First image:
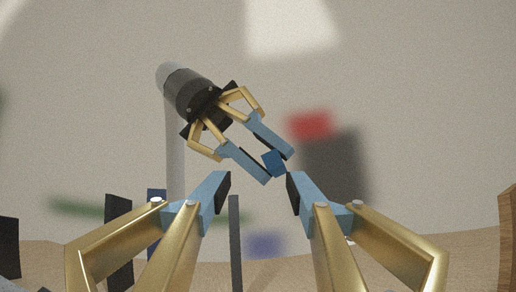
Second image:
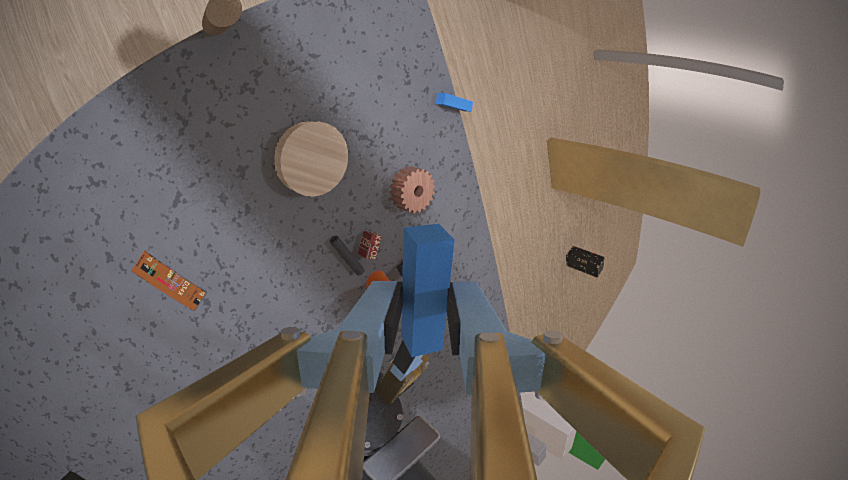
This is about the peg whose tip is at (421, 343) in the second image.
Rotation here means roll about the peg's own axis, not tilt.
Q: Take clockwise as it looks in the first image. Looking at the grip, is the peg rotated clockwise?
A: Yes

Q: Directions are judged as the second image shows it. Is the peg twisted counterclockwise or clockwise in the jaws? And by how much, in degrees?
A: Counterclockwise, 22 deg
